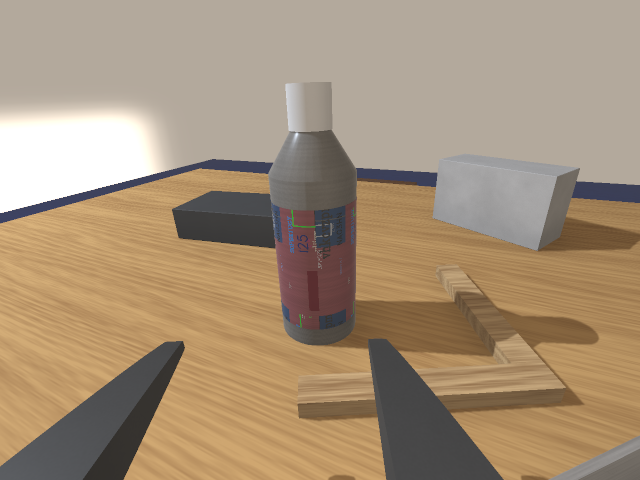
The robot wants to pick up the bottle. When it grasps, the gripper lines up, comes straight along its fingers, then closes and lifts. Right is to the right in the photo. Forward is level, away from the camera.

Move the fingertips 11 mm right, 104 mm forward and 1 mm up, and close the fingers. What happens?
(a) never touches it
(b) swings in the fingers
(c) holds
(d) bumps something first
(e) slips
c

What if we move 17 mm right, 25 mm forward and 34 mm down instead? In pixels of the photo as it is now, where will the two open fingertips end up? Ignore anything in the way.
(245, 358) and (391, 357)

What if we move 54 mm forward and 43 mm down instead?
(230, 337) and (354, 335)

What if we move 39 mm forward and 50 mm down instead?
(225, 362) and (357, 361)

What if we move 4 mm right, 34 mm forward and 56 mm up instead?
(194, 197) and (369, 192)

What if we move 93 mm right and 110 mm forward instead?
(365, 236) and (474, 233)

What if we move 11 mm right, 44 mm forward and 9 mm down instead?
(236, 301) and (377, 298)

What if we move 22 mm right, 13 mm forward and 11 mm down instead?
(244, 341) and (410, 338)
